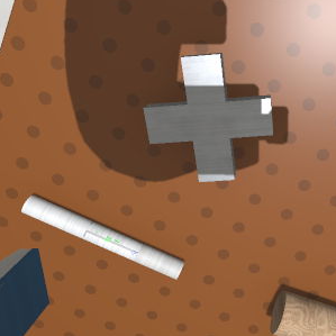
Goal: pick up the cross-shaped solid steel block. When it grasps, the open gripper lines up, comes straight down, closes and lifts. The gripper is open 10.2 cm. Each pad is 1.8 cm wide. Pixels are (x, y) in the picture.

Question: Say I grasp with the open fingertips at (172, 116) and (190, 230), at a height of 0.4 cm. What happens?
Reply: A finger hits the cross-shaped solid steel block on the way in.
